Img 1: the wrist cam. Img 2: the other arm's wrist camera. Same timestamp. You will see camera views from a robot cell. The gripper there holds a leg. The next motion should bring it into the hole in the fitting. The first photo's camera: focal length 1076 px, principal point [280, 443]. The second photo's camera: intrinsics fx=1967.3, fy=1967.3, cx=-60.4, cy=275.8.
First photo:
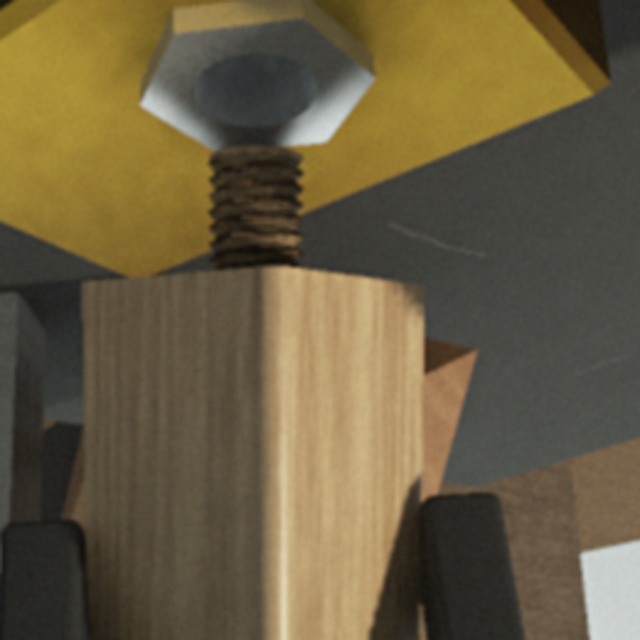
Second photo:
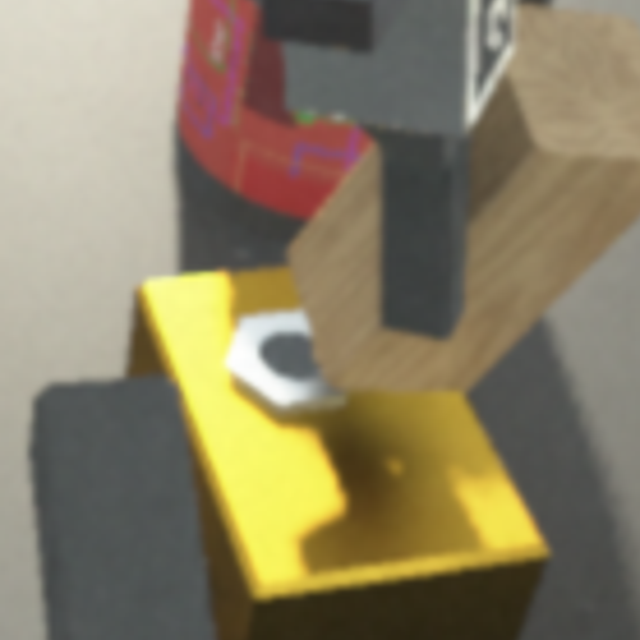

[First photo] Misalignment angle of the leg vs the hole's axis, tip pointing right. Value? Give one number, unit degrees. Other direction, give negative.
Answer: 2
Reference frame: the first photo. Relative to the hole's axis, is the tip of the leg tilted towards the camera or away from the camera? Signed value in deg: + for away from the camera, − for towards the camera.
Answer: -20
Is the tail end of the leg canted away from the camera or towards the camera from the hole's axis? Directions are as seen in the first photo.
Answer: Away
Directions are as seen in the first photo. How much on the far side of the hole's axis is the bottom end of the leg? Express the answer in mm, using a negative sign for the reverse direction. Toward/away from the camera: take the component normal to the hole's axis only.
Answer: 6.0
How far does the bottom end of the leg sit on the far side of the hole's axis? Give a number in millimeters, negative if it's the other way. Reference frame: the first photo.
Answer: 6.0
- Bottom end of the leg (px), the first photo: [256, 155]
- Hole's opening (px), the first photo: [256, 92]
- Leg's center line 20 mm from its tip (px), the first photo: [256, 402]
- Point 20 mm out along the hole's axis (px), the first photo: [263, 336]
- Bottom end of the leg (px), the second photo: [338, 362]
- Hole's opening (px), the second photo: [293, 355]
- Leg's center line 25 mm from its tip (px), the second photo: [435, 254]
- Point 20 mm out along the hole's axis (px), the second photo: [316, 242]
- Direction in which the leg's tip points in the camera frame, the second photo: [-0.30, 0.55, 0.77]
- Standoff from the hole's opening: 1.8 mm
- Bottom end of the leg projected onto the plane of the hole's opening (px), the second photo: [336, 372]
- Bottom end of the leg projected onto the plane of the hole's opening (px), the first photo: [255, 136]
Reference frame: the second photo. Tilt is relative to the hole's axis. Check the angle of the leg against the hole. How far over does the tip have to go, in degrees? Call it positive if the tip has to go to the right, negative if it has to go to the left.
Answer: +19°
